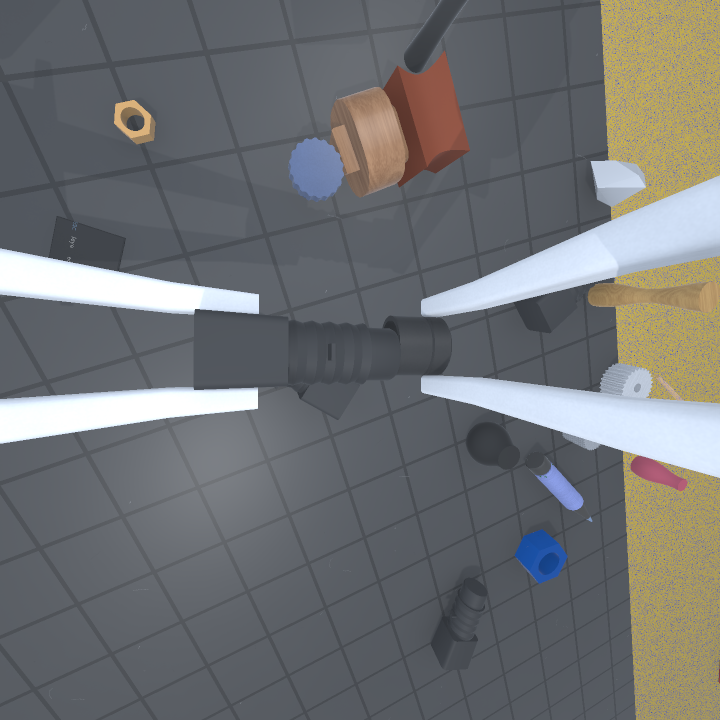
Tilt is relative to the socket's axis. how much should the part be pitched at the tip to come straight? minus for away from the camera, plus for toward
+5°
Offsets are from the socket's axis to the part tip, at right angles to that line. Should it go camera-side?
No.
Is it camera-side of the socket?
Yes.
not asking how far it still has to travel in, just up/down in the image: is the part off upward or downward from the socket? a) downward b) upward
a
